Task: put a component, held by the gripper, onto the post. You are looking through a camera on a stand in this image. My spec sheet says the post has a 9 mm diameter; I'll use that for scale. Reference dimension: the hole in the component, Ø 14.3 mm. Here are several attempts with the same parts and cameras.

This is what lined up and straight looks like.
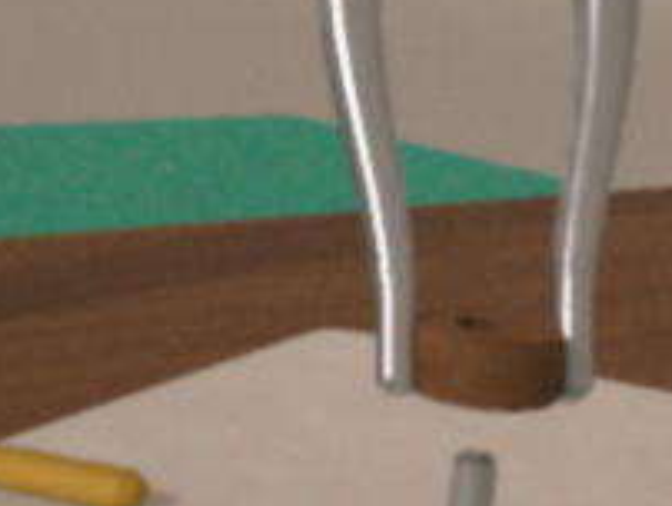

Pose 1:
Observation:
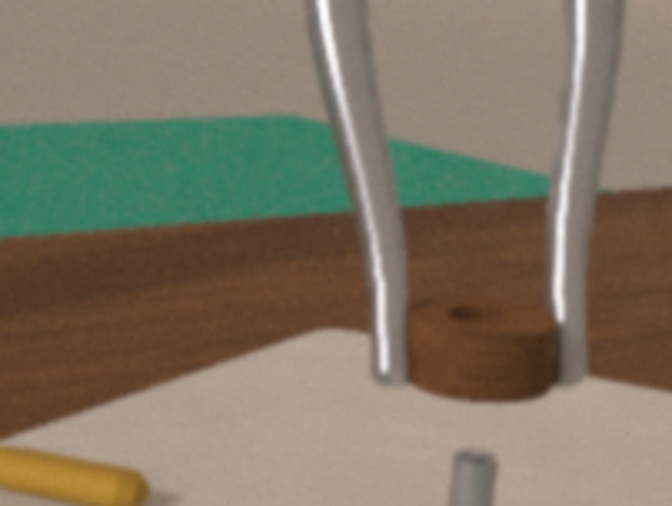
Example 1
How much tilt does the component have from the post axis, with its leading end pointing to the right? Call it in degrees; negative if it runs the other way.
1.6
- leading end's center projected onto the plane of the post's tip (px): [471, 444]
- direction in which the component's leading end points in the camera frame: [-0.08, 0.94, 0.34]

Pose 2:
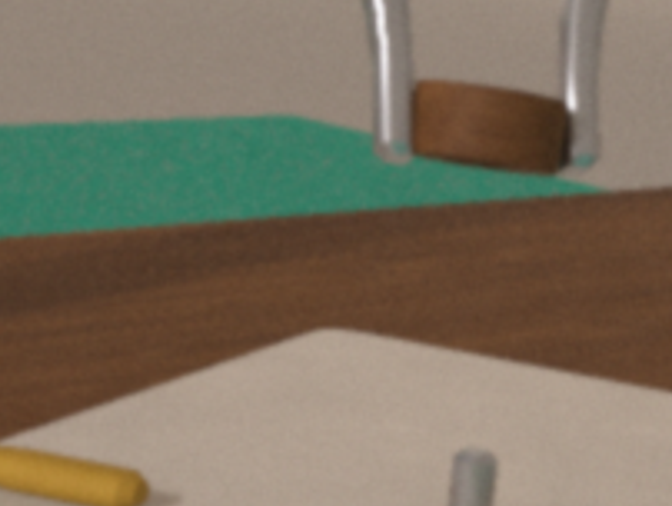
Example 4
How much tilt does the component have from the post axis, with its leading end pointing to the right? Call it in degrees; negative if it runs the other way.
-2.1
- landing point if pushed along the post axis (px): [450, 450]
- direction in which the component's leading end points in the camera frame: [-0.15, 0.99, 0.08]

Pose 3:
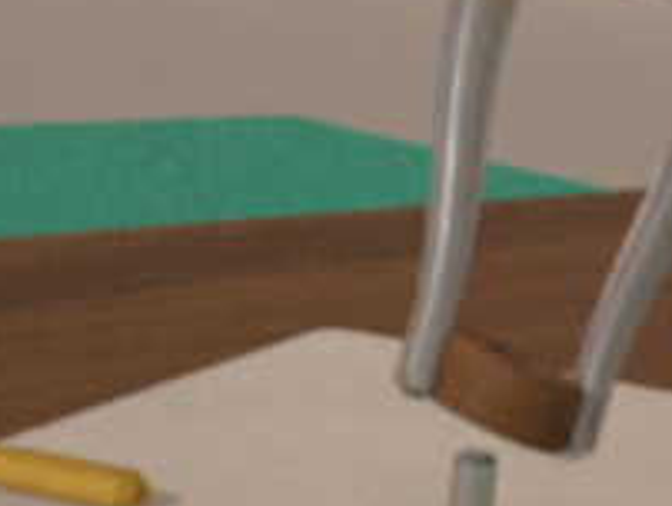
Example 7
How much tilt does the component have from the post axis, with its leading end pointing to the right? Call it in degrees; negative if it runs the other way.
-18.7
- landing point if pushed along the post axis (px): [486, 454]
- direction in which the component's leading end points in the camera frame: [-0.42, 0.89, 0.17]

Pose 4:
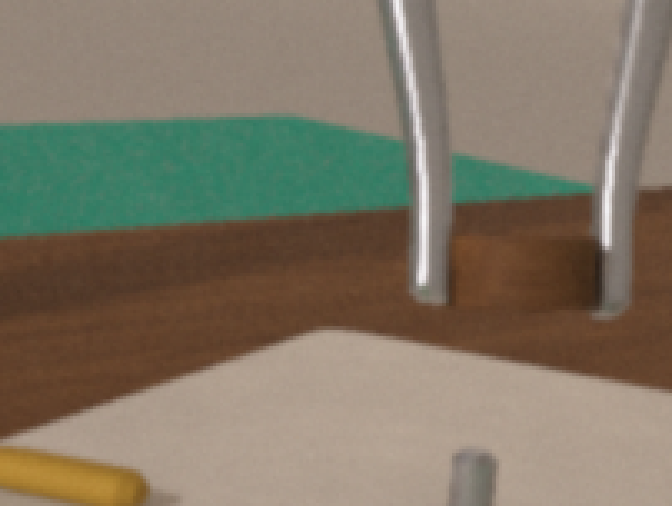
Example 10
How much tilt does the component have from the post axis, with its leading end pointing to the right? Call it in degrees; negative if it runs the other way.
5.7
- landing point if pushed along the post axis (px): [503, 454]
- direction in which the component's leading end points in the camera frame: [-0.01, 0.99, 0.14]

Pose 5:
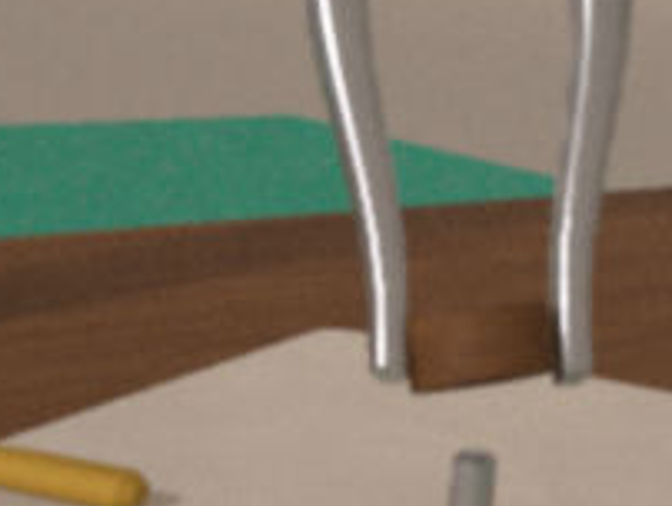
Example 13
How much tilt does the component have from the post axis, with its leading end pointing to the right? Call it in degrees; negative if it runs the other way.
15.2
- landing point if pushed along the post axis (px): [476, 452]
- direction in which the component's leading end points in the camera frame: [0.16, 0.99, 0.01]

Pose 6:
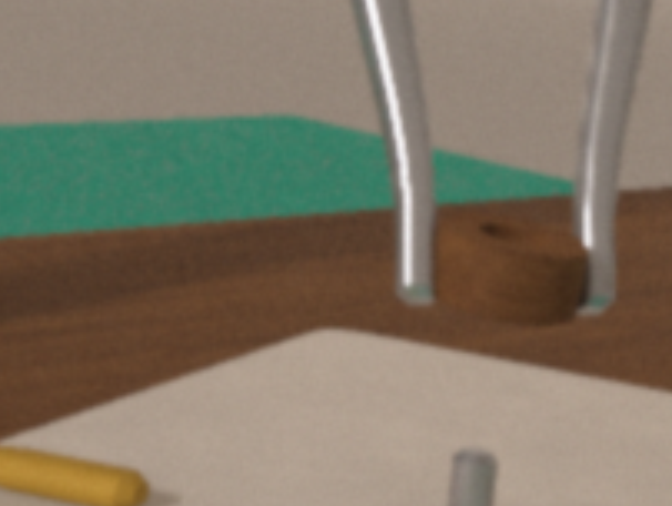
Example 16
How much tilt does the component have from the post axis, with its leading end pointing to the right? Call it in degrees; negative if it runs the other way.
-4.9
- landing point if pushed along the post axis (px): [485, 449]
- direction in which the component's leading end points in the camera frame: [-0.19, 0.92, 0.34]

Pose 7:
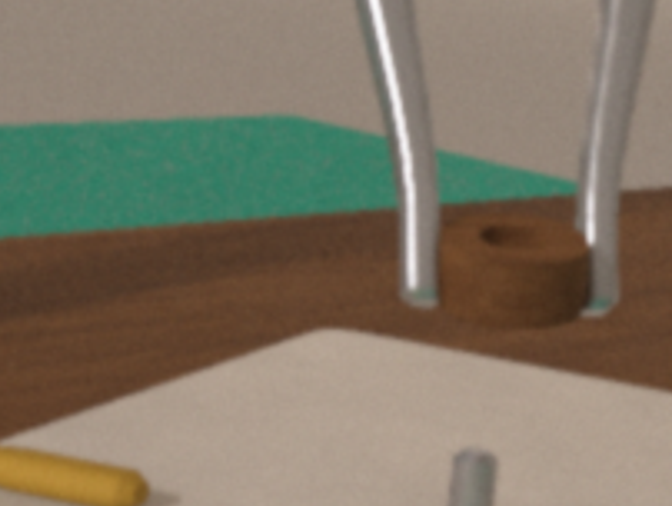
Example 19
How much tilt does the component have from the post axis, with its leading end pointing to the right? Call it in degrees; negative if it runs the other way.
1.0
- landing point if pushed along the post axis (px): [492, 447]
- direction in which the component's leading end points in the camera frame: [-0.09, 0.90, 0.43]
